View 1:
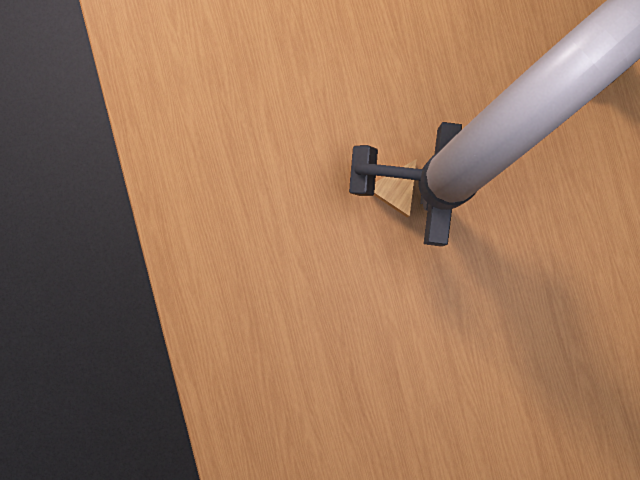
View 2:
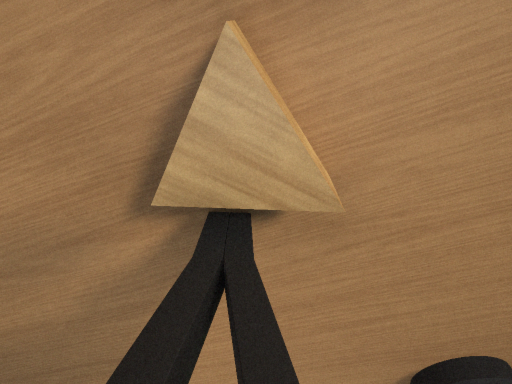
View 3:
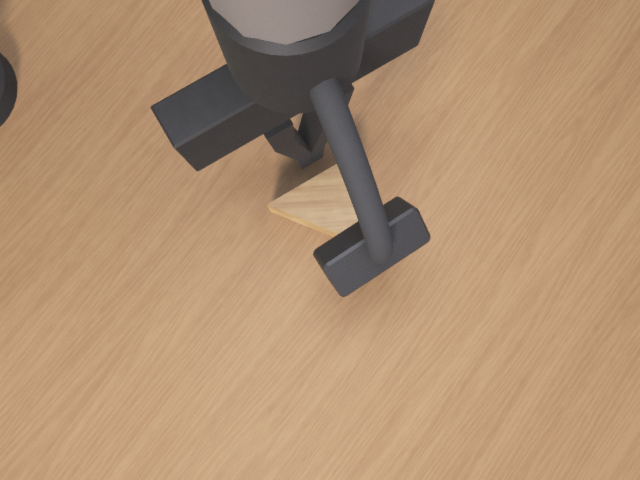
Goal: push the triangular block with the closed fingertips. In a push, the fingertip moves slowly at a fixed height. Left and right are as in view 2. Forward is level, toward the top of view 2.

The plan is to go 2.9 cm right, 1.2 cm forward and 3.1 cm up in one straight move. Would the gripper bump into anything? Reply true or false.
false
